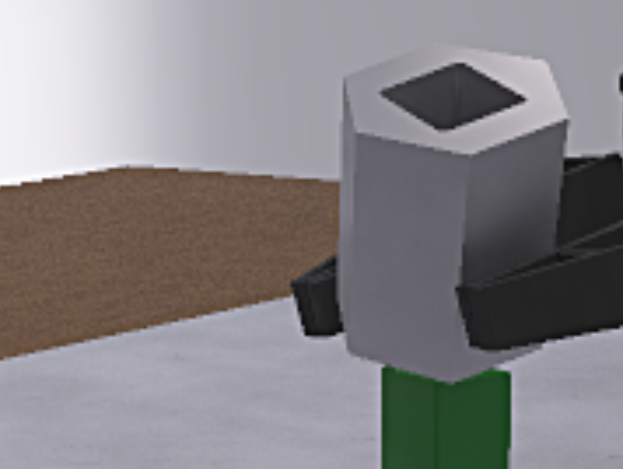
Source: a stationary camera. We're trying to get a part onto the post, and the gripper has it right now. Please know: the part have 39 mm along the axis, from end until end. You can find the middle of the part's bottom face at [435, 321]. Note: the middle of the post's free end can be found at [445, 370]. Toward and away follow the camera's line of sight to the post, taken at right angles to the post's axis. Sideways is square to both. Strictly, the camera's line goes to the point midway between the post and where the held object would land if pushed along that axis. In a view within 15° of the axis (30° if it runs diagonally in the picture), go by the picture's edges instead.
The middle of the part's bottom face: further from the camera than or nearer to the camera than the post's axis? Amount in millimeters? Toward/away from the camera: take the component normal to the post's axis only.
Hard to tell from this view: probably between 9.0 mm nearer and 1.0 mm further. A closer look or another angle would help.

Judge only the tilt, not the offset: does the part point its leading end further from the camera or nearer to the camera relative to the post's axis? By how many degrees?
Further, 26.3°

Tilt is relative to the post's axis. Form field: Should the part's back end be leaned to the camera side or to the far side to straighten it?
The back end should be leaned 26.3° to the far side.

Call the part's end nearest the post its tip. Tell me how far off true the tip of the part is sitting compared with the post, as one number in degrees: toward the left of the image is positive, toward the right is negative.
2.6°

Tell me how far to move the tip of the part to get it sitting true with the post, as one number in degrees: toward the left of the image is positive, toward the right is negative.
-2.6°
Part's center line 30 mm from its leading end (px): [447, 150]
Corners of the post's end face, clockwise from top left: [379, 366], [452, 356], [514, 373], [437, 384]
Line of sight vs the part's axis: 51.7°
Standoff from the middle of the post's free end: 8.2 mm
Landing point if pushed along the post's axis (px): [435, 376]
